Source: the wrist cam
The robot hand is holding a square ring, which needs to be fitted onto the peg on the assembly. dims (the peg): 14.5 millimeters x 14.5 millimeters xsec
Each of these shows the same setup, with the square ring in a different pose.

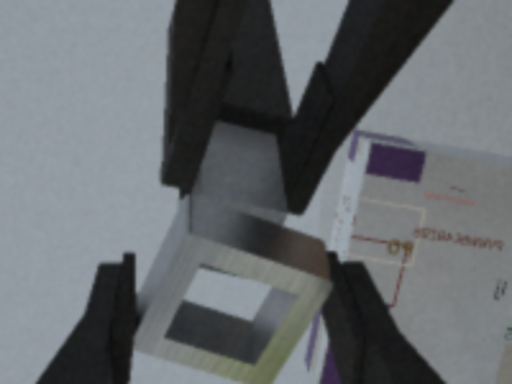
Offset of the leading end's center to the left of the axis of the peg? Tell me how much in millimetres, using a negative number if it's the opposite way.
+1.0
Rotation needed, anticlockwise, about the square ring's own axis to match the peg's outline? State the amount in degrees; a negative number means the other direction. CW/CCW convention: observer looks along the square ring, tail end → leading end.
+6
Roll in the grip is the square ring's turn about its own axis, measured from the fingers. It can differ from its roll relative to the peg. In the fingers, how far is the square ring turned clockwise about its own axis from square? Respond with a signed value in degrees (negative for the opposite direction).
+22
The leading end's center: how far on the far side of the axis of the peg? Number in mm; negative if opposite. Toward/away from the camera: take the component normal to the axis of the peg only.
+3.0
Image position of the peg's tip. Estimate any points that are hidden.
[231, 244]
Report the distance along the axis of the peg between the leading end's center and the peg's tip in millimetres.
3.7 mm

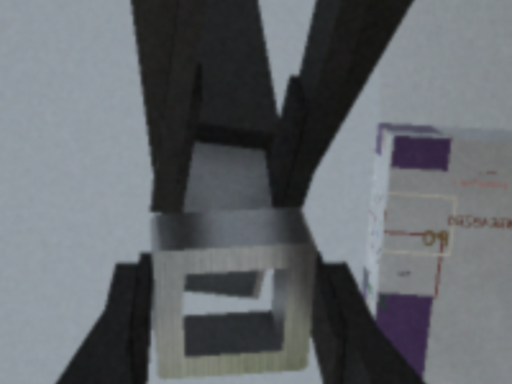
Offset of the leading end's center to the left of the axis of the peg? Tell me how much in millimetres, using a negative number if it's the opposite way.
-0.3
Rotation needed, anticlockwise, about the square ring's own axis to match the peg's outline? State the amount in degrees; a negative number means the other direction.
-8
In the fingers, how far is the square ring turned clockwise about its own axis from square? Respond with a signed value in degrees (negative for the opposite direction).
0
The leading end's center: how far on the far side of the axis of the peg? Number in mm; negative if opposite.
+0.1
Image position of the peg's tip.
[223, 266]
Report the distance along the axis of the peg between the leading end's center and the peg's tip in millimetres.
1.9 mm

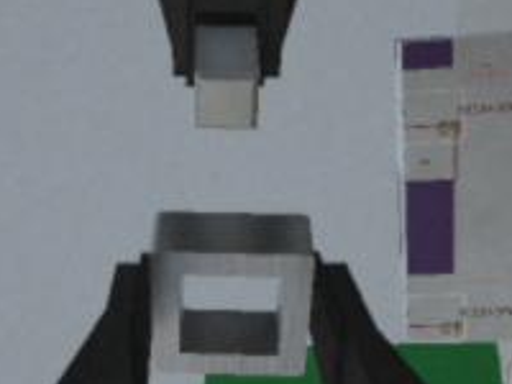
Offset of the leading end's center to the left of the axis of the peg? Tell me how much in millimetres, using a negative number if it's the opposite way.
0.0
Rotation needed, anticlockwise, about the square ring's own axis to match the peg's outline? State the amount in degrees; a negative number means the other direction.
0
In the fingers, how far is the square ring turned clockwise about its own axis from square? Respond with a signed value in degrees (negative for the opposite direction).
0
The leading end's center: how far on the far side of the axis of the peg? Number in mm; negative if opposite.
-4.8
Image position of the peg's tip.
[226, 103]
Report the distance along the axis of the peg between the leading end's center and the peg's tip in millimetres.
68.6 mm

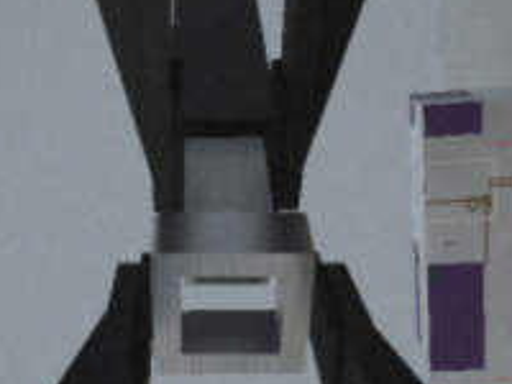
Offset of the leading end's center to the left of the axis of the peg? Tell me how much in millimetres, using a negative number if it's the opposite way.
0.0
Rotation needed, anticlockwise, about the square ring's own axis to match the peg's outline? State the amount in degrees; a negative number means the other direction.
0
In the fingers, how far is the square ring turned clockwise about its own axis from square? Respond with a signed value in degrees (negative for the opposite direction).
0
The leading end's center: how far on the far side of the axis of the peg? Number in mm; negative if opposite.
0.0
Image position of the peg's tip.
[227, 256]
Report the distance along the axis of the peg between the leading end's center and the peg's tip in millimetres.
4.5 mm
